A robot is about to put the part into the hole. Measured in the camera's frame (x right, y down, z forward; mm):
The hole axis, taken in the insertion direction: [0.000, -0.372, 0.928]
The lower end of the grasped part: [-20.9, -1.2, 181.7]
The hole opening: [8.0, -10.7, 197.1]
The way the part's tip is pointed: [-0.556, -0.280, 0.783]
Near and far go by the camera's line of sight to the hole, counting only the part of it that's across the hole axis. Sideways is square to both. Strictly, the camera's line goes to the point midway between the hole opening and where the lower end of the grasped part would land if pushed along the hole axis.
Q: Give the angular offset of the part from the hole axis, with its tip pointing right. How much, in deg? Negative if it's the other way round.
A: -33
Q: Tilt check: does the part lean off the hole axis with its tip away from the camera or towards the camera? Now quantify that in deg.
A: 6° away
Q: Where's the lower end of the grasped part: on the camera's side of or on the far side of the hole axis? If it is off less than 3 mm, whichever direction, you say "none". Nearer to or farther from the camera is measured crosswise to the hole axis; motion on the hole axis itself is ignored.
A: Far side
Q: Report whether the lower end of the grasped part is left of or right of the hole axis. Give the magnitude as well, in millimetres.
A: 28 mm left
